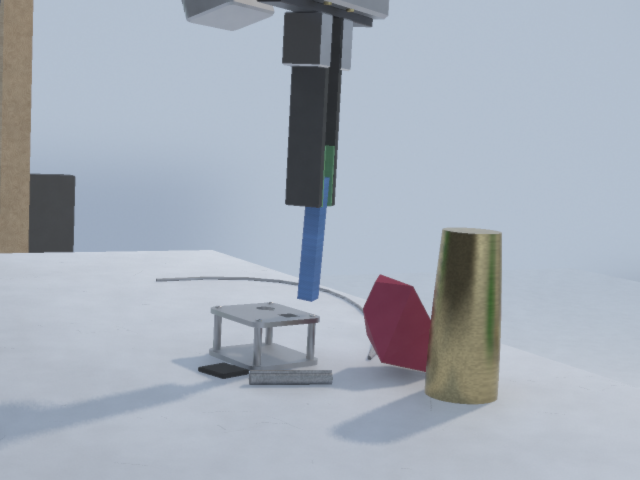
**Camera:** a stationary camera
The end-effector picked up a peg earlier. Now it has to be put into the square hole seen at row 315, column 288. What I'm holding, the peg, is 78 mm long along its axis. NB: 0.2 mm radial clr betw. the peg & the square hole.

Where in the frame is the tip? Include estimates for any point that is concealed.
(307,298)
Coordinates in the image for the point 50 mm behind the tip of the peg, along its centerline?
(314,221)
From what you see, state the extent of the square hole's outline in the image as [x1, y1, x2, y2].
[276, 313, 300, 317]
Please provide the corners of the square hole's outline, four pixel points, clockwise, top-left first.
(276,314), (290,313), (300,316), (286,317)
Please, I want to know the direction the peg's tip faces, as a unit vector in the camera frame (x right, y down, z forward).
[-0.09, 0.97, 0.21]
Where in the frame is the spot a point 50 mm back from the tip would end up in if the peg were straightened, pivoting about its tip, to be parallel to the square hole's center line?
(311,220)
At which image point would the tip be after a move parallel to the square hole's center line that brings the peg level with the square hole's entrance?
(307,313)
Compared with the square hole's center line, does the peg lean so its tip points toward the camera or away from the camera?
away
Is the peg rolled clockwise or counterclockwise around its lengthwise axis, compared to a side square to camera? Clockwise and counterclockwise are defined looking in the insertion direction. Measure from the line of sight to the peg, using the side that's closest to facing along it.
clockwise
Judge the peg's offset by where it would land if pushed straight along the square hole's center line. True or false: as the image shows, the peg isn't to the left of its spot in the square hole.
True
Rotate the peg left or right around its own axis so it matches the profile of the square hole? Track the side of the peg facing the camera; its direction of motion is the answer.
left
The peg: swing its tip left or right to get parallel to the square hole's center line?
right
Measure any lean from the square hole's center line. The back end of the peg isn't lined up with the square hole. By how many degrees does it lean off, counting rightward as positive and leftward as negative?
+2.0°
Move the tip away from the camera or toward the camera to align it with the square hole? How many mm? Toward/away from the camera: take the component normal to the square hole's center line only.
Hard to tell from this view: probably between 11.0 mm toward and 4.0 mm away. I'd look again from closer, or from another side.
